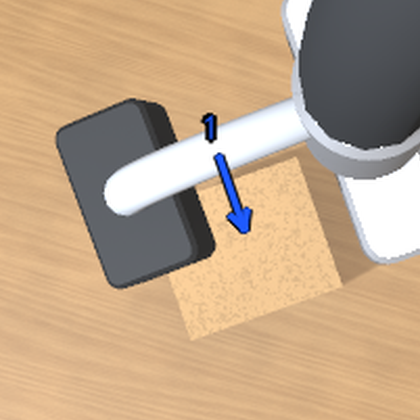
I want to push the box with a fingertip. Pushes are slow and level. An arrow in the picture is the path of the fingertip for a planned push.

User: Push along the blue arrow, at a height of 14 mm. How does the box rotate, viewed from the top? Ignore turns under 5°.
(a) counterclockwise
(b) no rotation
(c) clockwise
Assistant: b
